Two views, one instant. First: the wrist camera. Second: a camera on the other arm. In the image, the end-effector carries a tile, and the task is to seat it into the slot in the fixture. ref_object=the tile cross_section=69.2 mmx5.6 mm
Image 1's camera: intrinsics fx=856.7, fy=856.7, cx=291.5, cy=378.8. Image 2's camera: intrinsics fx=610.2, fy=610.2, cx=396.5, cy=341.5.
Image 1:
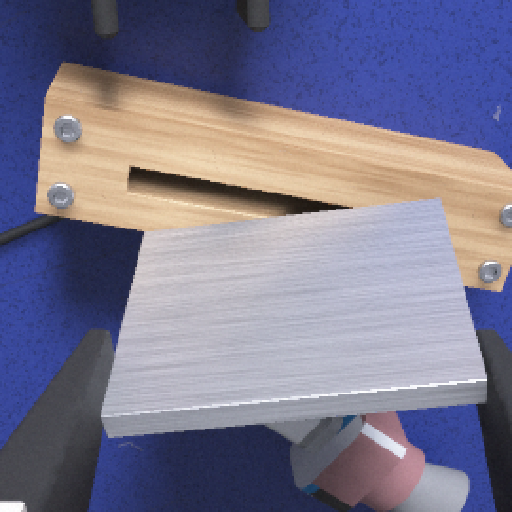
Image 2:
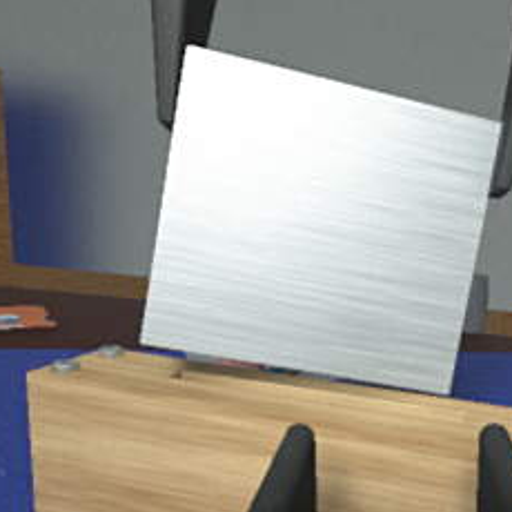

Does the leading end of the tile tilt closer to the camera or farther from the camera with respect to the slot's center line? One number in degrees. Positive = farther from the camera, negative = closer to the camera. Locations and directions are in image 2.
-8
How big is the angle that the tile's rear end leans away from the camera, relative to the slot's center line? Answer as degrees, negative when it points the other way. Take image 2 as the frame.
+8
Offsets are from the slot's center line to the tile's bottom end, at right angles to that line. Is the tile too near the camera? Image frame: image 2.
No
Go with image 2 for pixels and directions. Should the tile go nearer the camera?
Yes
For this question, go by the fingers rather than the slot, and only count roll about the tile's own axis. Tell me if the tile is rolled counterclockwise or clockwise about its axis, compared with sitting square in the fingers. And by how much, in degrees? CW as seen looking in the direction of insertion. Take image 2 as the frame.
counterclockwise, 7°
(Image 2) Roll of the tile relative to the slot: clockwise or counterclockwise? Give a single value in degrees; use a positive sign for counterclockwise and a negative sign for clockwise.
+21
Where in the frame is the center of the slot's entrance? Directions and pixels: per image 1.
(276, 207)
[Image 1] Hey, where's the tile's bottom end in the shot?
(291, 225)
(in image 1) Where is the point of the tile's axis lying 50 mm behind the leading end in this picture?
(291, 362)
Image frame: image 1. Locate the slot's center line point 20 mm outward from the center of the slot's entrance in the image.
(285, 240)
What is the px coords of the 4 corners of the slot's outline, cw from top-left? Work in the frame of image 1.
(130, 166), (418, 220), (410, 243), (126, 192)
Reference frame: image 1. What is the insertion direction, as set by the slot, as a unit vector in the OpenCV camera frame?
[-0.11, -0.53, 0.84]
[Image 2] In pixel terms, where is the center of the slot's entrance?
(311, 394)
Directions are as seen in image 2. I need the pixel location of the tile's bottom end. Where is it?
(300, 368)
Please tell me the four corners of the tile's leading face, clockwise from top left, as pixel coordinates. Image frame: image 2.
(140, 343), (146, 341), (443, 391), (448, 395)
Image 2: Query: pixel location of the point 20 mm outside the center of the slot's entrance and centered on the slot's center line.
(315, 307)
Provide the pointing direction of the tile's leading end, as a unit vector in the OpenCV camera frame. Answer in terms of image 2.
[-0.19, 0.98, 0.07]
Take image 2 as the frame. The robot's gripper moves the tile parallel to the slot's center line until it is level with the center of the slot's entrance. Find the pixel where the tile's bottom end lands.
(299, 389)
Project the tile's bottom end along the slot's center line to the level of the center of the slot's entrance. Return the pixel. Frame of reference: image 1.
(289, 217)
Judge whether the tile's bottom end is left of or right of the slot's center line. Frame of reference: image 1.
right
